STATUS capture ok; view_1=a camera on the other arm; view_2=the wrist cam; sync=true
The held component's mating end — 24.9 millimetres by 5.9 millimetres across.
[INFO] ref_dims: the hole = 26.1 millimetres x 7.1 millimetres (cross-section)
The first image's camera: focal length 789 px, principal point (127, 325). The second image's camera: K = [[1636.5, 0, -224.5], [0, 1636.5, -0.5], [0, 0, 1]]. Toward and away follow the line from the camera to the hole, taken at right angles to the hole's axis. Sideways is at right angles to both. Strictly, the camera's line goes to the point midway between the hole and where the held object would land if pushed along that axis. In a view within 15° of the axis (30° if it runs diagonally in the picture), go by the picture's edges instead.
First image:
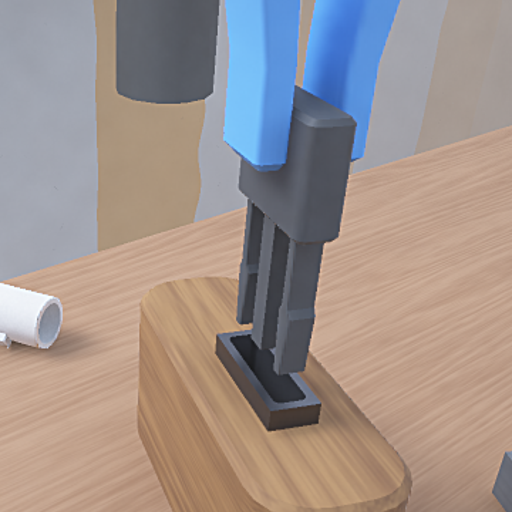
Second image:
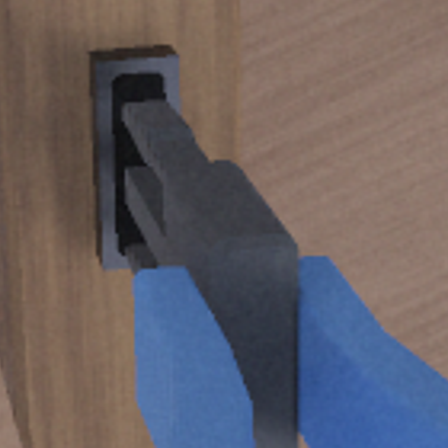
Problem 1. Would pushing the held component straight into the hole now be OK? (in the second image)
Yes. It's lined up and straight, so push it straight in.
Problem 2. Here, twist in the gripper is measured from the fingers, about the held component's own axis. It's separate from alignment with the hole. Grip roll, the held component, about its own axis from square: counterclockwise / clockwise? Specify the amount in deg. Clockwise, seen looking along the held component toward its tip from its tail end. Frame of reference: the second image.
0°
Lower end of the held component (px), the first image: (268, 343)
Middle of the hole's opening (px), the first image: (265, 366)
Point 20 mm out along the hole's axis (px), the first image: (276, 282)
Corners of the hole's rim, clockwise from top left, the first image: (227, 337), (257, 333), (308, 399), (275, 404)
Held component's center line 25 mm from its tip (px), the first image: (282, 233)
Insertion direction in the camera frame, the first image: [-0.01, 0.86, 0.51]
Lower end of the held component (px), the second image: (147, 182)
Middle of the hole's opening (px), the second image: (140, 165)
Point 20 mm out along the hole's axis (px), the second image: (175, 224)
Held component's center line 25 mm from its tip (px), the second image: (194, 262)
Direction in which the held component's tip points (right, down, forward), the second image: [0.00, -0.27, 0.96]
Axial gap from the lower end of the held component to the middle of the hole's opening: 5.3 mm
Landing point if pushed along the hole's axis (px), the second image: (138, 167)
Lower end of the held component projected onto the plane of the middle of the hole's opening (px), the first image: (266, 365)
